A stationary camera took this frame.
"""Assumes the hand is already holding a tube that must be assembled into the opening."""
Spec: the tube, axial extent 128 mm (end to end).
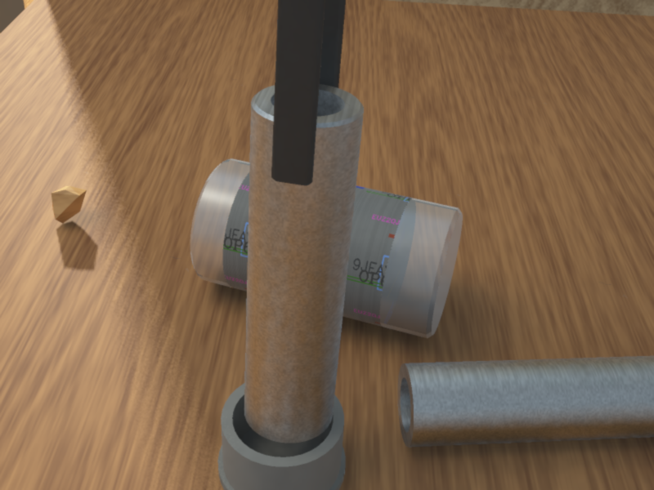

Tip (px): [288, 410]
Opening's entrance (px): [282, 416]
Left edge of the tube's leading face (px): [244, 408]
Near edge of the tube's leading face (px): [288, 443]
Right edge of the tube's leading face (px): [332, 411]
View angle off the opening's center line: 42°
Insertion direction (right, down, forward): [-0.05, 0.81, 0.59]
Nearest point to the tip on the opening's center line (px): [283, 412]
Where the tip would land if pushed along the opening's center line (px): [288, 414]

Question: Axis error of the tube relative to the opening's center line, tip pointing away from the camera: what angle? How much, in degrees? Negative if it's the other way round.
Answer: -4

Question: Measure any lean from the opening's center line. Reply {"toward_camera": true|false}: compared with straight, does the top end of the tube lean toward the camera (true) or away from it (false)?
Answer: {"toward_camera": false}

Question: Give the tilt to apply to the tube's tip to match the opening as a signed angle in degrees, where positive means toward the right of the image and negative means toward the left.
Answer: +2°

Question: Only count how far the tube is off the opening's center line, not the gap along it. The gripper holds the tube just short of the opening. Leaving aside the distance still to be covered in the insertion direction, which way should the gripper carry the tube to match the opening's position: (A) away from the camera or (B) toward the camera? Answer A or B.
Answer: B
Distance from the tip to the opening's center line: 3 mm
